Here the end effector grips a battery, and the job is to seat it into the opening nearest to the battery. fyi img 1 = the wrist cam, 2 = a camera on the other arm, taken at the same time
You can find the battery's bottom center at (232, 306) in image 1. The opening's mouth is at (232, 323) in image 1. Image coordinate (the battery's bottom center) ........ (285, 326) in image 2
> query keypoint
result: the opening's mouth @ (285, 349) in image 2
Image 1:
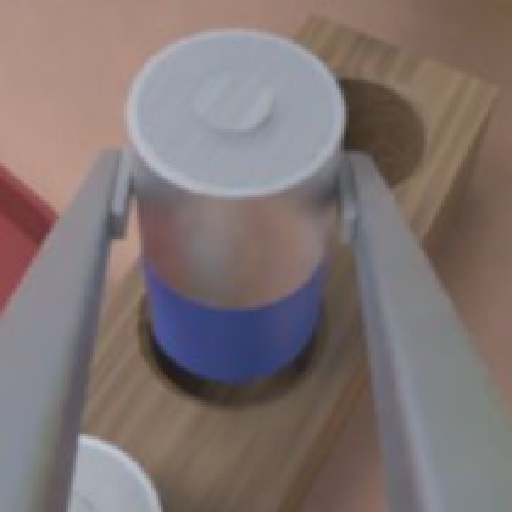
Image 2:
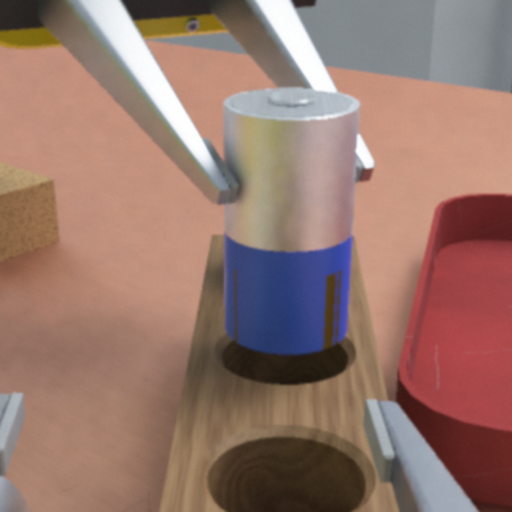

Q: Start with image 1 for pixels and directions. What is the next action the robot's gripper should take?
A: It's lined up and straight, so slide it straight in.
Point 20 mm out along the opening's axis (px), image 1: (233, 273)
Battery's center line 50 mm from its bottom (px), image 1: (234, 151)
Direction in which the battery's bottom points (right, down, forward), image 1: [-0.03, 0.68, 0.73]
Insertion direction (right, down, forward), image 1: [-0.03, 0.67, 0.74]
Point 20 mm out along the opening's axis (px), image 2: (286, 283)
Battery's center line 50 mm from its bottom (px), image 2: (290, 146)
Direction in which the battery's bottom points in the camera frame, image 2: [0.01, 0.90, 0.43]
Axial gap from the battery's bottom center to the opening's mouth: 7.1 mm
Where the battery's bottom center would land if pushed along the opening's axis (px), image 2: (285, 350)
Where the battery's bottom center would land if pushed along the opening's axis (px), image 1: (232, 323)
